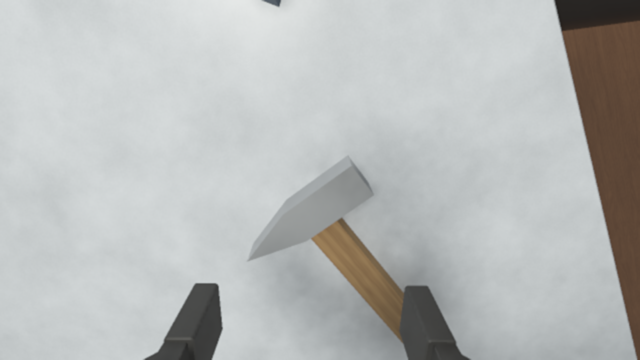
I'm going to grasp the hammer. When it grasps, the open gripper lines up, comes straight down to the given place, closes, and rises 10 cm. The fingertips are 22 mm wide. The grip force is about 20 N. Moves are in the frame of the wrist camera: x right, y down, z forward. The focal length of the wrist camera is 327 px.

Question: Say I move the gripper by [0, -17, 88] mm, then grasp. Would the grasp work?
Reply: No

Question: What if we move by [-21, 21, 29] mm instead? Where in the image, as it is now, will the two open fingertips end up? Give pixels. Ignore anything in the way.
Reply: [195, 327] and [345, 328]

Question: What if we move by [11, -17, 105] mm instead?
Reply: [279, 228] and [380, 230]

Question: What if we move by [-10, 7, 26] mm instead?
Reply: [217, 301] and [369, 303]

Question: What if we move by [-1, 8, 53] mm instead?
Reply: [246, 285] and [377, 286]

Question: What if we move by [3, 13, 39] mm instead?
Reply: [249, 302] and [389, 303]

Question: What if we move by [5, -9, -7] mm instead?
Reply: [227, 290] and [417, 293]

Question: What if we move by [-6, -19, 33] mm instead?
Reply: [228, 245] and [373, 247]

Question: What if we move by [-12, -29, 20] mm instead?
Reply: [208, 229] and [366, 231]
